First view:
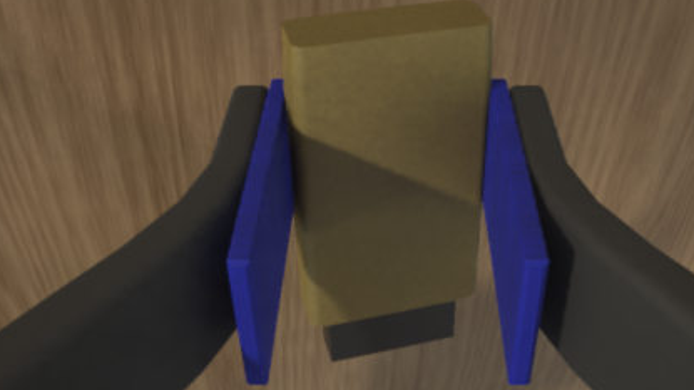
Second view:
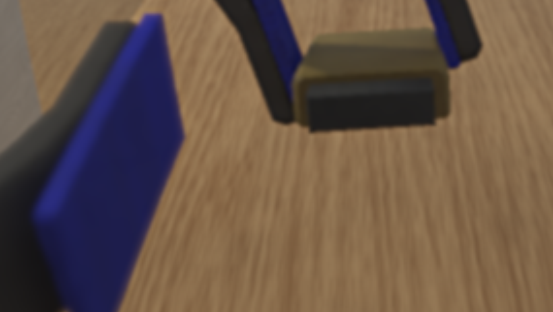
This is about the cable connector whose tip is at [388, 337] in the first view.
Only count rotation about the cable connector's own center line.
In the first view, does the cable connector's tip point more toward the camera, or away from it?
away

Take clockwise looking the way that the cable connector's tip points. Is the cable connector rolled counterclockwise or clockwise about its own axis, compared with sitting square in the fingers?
counterclockwise

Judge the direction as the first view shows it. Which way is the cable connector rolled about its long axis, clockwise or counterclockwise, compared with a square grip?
counterclockwise

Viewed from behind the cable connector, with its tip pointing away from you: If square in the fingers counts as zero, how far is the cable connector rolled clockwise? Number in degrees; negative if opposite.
-16.4

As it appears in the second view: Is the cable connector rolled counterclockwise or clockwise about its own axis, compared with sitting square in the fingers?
clockwise
